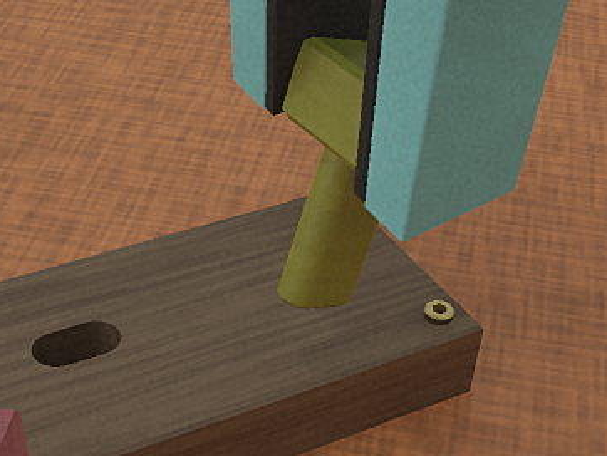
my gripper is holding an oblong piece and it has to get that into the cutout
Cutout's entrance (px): [76, 343]
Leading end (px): [312, 298]
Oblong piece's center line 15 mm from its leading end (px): [344, 208]
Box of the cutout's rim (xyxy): [31, 321, 121, 366]
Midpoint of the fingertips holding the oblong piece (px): [368, 131]
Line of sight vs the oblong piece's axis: 64.1°
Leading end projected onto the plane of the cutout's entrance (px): [307, 356]
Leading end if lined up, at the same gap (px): [70, 285]
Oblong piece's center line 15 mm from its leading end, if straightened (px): [320, 214]
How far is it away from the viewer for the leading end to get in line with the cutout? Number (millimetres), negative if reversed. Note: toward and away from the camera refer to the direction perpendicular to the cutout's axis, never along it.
+3.1
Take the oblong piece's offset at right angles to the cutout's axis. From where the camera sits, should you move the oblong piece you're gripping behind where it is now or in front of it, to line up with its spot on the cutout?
Behind
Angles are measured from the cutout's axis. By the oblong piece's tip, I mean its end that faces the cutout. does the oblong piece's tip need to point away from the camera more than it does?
yes
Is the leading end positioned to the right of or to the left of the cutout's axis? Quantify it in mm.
Right, 36.3 mm
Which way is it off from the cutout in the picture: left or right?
Right
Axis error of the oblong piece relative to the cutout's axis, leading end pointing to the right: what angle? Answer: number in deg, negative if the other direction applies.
-14.2
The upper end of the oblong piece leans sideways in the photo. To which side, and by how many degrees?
Right, 14.2°
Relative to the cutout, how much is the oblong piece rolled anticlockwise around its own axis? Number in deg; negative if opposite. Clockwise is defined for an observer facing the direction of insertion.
+4.8
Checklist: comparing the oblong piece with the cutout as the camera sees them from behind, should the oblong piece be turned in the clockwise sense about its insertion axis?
Yes
